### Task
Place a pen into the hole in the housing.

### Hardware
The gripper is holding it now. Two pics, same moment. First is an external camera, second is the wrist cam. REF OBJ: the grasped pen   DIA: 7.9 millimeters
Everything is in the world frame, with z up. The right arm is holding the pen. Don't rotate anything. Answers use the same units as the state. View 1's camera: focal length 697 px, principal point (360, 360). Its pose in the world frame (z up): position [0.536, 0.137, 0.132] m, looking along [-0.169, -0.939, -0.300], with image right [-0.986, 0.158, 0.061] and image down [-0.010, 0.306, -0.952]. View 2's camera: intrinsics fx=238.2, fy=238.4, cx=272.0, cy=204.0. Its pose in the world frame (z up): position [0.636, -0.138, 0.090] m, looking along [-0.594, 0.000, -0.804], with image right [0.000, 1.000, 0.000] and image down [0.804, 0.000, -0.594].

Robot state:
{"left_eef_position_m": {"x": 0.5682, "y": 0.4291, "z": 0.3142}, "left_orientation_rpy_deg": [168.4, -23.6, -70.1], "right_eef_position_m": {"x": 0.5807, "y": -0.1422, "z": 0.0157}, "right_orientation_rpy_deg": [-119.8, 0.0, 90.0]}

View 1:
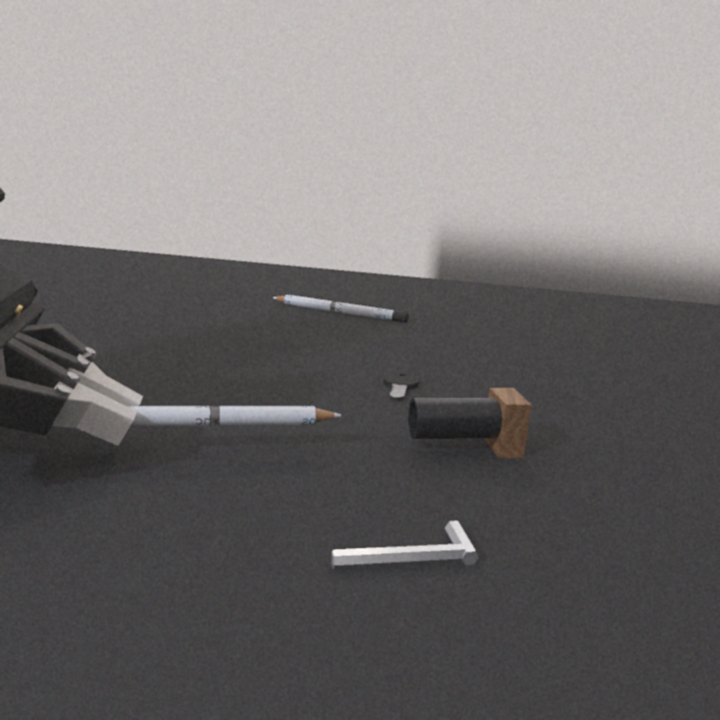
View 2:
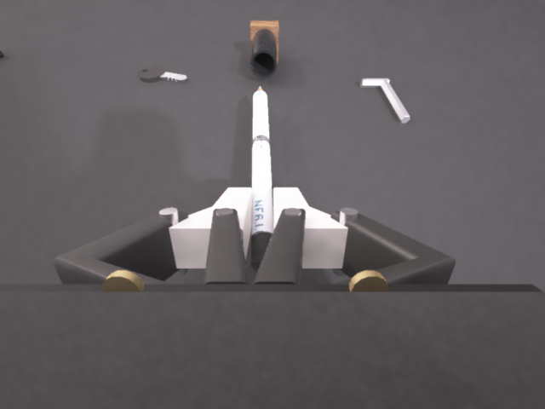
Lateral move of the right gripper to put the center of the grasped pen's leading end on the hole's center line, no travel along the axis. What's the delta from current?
{"x": 0.0000, "y": 0.0015, "z": -0.0009}
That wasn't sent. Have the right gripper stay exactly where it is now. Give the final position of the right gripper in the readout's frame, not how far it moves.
{"x": 0.5807, "y": -0.1422, "z": 0.0157}
